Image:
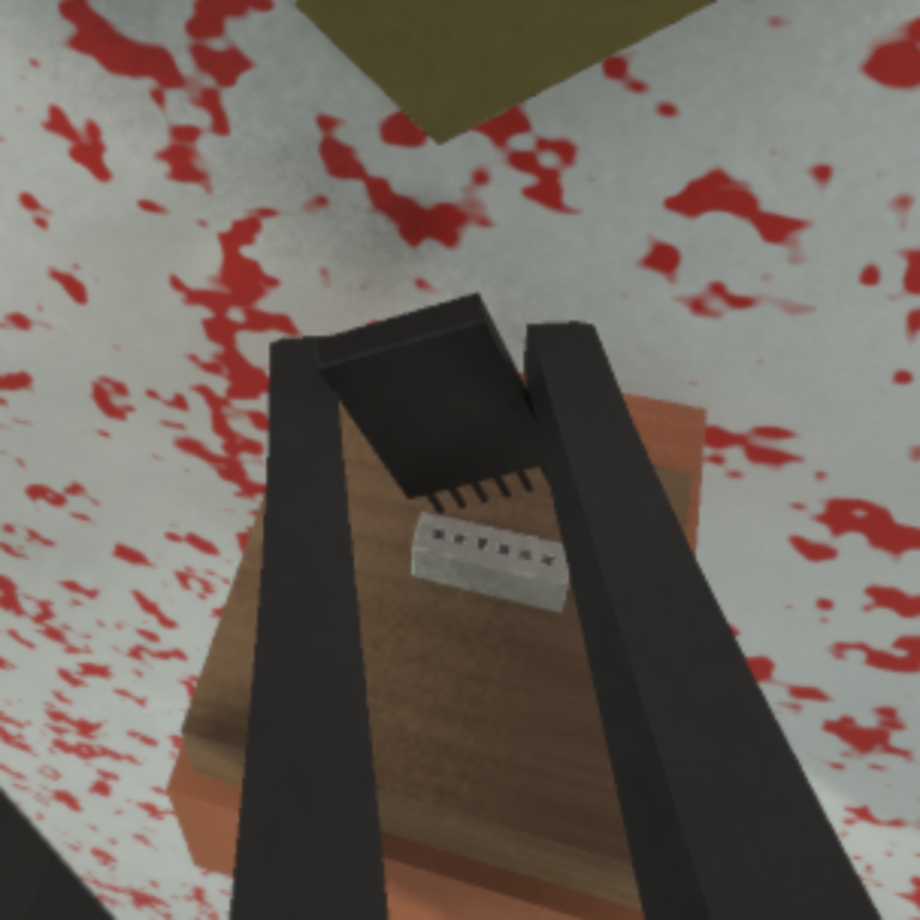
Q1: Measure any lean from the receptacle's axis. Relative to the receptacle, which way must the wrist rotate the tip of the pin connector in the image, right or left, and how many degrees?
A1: Left, 18 degrees
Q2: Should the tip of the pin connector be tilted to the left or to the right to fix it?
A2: The tip should be tilted to the left.
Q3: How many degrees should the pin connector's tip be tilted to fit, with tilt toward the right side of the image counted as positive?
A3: -18°
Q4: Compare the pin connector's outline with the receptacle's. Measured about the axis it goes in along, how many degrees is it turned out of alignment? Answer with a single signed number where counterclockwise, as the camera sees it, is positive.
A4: +19 degrees
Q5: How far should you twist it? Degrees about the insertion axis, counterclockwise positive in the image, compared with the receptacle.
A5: -19
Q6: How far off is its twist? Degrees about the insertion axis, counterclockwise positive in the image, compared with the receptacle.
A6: +19
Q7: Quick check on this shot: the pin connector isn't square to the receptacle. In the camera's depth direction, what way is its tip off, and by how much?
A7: Away from the camera, 6°
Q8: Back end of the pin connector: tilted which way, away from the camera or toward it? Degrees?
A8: Toward the camera, 6°
